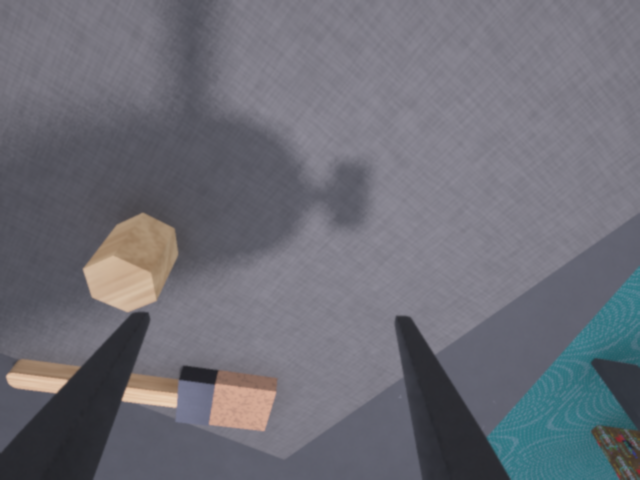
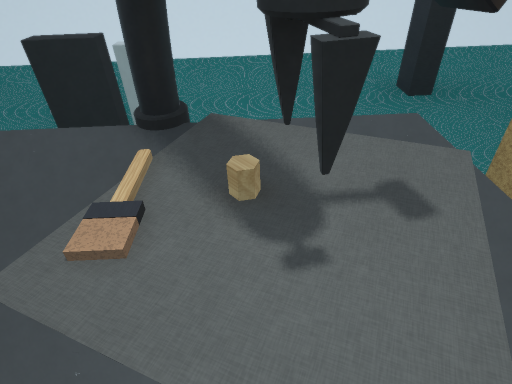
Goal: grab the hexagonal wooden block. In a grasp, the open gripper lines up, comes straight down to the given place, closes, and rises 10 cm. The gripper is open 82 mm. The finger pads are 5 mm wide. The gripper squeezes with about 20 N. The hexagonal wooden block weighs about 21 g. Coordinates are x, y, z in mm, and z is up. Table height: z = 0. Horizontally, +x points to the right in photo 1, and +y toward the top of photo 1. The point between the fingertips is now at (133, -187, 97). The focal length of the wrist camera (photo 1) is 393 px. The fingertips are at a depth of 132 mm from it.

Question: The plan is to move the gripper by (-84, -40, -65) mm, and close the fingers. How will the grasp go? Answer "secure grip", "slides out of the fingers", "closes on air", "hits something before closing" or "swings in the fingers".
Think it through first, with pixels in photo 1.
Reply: Open fingertips: (48, 283) and (207, 285)
Their height above the table: 32 mm
Way in: clear.
The fingers overlap it by 8 mm from their tips.
Width at the pads: 31 mm
Once gripped, the pads press on it head-on.
Weight: about 21 g
Center of mass: (135, 261), 7 mm horizontally from the middle of where it's gripped
The pads can hold that.
Answer: secure grip

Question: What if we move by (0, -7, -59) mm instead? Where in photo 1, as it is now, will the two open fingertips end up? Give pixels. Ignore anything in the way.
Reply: (196, 235) and (371, 238)

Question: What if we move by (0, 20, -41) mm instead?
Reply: (173, 202) and (382, 207)

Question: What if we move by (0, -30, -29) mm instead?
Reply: (189, 316) and (376, 318)

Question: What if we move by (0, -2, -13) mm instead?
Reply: (162, 294) and (388, 298)

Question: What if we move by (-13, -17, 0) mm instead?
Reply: (124, 351) and (353, 353)

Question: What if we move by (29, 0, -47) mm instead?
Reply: (253, 235) and (441, 240)
